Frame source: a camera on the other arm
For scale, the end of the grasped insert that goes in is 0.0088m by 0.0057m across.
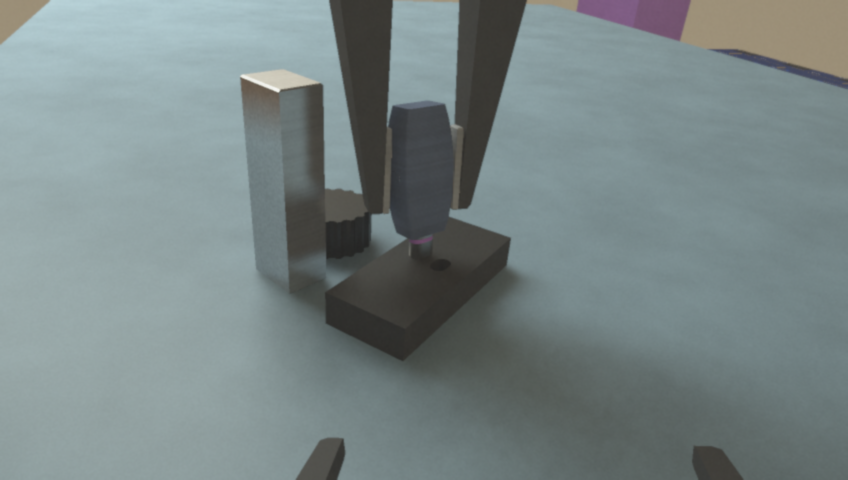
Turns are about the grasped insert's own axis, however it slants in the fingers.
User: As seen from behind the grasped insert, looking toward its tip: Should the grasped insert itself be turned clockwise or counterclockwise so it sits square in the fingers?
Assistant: Clockwise

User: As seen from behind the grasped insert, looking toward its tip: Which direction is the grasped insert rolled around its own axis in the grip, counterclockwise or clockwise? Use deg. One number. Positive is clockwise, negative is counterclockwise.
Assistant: -18

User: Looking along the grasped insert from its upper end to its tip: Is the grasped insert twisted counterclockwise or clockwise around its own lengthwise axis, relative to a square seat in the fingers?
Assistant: Counterclockwise

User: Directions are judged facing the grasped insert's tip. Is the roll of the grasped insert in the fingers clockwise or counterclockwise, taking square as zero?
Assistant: Clockwise
